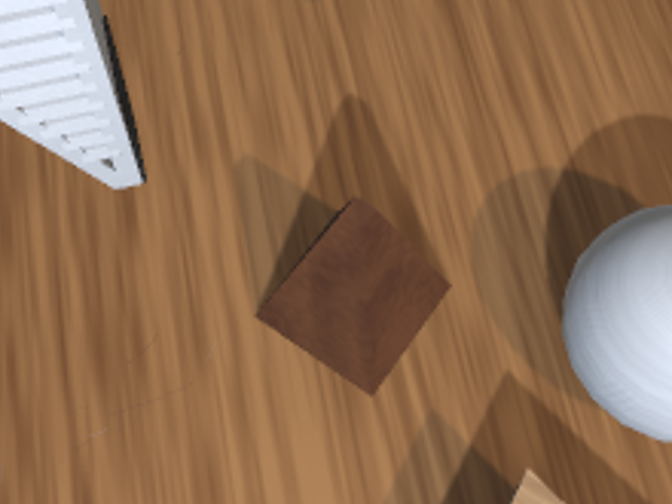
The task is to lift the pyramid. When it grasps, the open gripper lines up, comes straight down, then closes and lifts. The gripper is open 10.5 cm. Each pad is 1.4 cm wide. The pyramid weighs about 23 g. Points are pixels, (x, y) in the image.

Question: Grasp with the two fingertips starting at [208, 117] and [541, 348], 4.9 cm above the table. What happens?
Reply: It's held firmly, and lifts cleanly.
